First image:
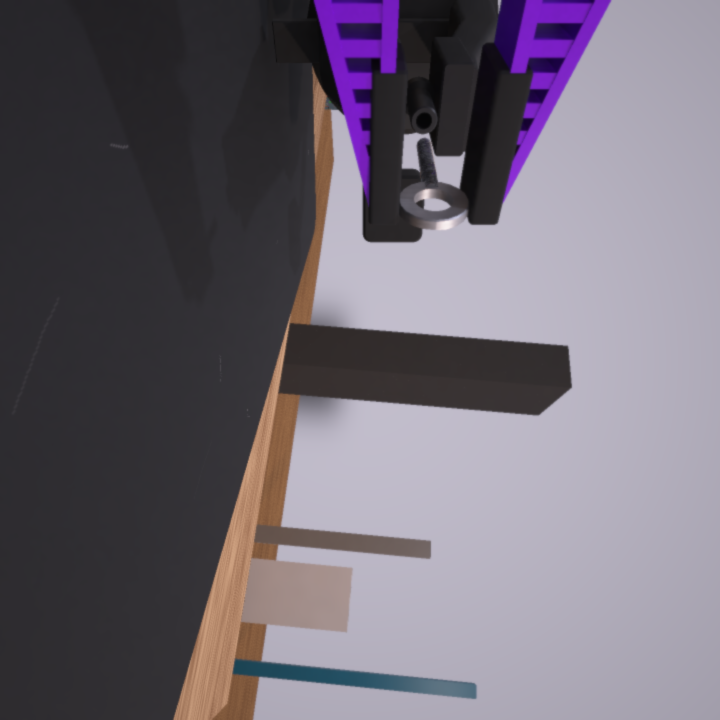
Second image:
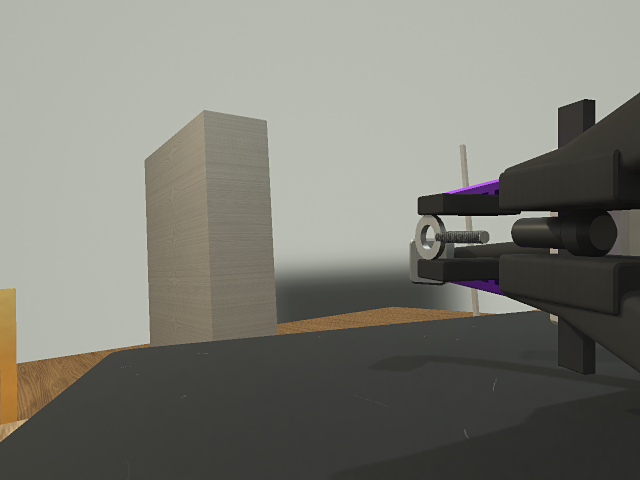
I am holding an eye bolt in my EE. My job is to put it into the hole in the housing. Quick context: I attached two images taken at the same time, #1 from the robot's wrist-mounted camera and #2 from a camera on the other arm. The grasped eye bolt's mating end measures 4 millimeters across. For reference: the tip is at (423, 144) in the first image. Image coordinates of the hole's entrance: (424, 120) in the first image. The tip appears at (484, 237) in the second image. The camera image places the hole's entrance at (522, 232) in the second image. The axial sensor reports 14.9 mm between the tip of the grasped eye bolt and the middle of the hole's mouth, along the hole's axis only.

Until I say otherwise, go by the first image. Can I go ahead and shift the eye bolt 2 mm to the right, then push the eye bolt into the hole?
No. Swing the eye bolt's rear end 2° to the right and 5° nearer to the camera, pivoting on its tip. Then make that move, and slide it straight in.

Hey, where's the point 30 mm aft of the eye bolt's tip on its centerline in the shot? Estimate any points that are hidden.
(433, 210)

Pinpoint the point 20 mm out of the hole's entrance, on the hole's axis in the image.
(431, 149)

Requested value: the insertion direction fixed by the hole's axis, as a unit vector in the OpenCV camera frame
[0.00, -0.71, 0.71]

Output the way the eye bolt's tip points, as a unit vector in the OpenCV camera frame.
[0.01, -0.77, 0.64]

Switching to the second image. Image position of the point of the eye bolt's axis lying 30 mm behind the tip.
(426, 237)

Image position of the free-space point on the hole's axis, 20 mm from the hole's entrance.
(476, 232)

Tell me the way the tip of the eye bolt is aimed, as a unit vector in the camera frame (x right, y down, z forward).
[0.33, -0.01, -0.94]

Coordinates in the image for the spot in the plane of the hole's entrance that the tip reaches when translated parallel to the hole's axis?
(519, 237)

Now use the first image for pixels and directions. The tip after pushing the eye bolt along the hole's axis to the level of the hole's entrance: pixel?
(419, 124)

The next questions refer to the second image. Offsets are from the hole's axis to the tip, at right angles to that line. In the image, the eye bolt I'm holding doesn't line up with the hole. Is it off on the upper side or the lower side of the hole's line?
lower
